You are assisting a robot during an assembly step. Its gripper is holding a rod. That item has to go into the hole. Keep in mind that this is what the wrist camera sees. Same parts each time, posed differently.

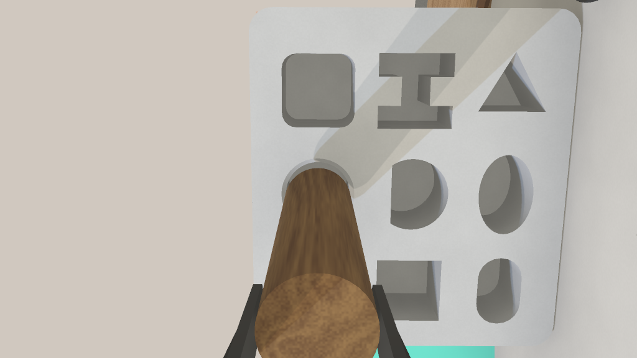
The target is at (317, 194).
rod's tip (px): (317, 200)
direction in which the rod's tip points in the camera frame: [0.00, -0.21, 0.98]

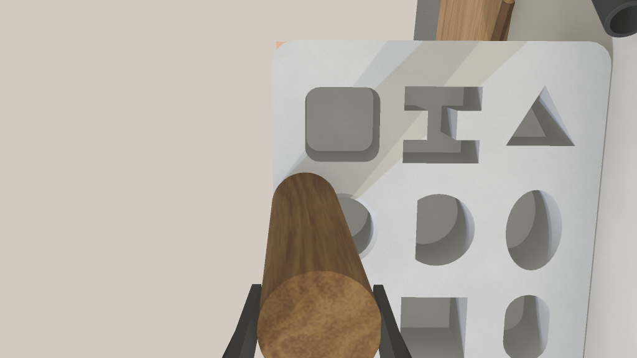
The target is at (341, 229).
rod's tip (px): (304, 204)
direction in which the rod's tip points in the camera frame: [-0.05, -0.19, 0.98]

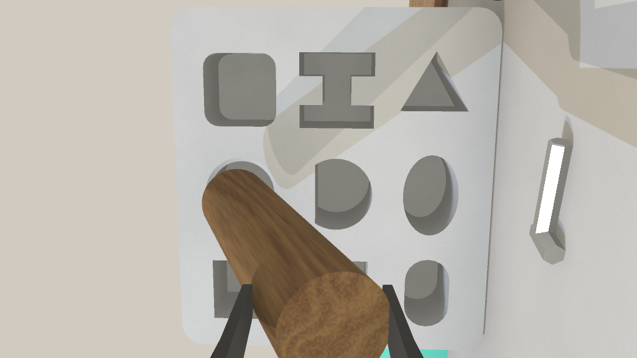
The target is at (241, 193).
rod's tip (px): (235, 202)
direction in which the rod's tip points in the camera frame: [-0.32, -0.20, 0.93]

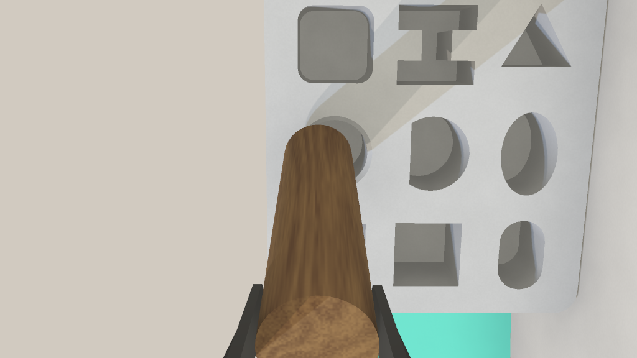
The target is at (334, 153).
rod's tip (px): (318, 156)
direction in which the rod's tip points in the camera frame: [0.00, -0.39, 0.92]

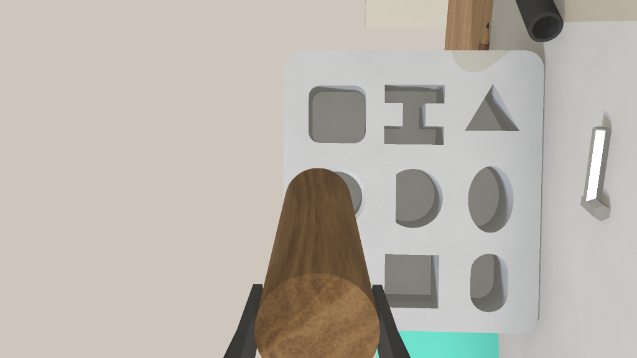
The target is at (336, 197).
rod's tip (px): (317, 200)
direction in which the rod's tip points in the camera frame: [0.00, -0.21, 0.98]

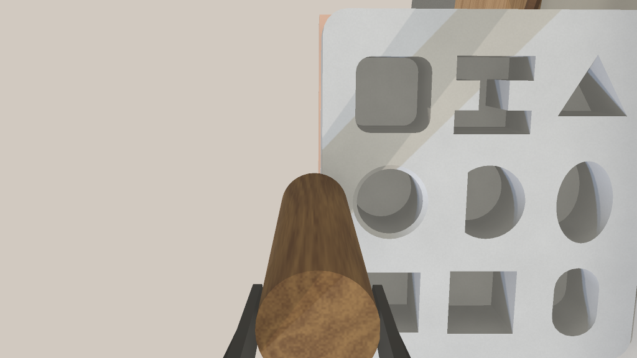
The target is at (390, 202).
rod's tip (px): (314, 205)
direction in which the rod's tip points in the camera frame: [-0.01, -0.19, 0.98]

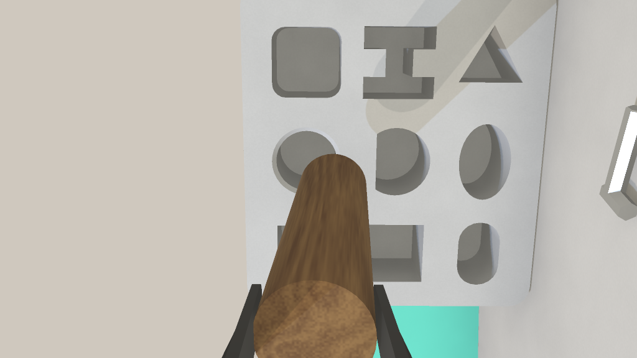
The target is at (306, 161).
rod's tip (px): (333, 186)
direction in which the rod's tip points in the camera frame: [0.06, -0.27, 0.96]

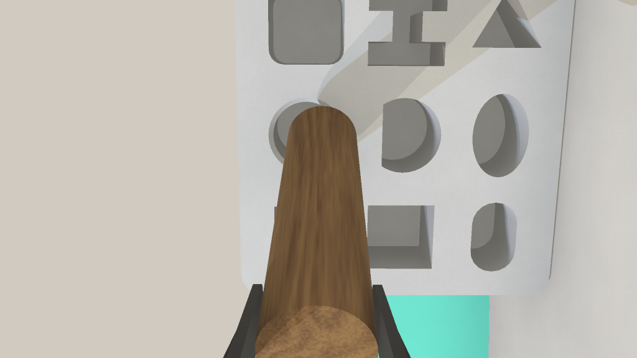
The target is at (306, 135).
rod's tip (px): (322, 138)
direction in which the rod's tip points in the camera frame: [0.02, -0.47, 0.89]
